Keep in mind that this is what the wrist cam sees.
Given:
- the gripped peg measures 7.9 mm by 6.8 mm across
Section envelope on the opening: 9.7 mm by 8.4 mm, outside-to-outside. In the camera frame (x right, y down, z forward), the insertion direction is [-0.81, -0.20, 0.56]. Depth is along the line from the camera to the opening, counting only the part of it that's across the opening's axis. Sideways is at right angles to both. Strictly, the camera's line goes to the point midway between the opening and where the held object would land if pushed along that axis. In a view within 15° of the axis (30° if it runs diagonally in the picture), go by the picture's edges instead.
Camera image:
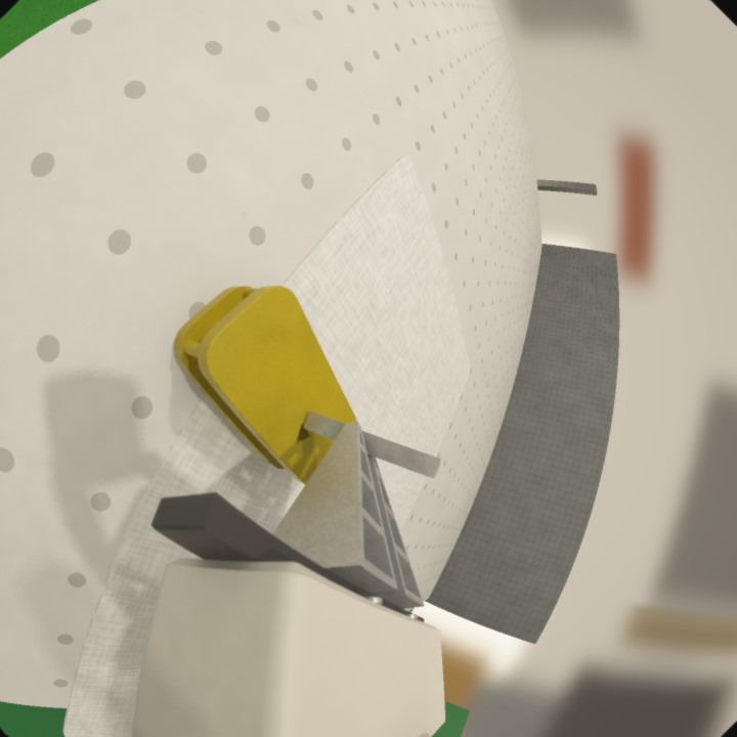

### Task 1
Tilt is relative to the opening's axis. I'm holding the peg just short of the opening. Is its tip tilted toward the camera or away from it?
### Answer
Toward the camera.
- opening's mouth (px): [302, 434]
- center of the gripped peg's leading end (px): [308, 419]
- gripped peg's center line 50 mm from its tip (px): [420, 462]
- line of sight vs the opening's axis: 49°
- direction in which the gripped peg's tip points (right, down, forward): [-0.89, -0.27, 0.37]
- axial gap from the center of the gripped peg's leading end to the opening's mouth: 1.0 mm
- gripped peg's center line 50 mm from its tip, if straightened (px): [413, 460]
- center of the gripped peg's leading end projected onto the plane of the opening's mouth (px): [307, 418]
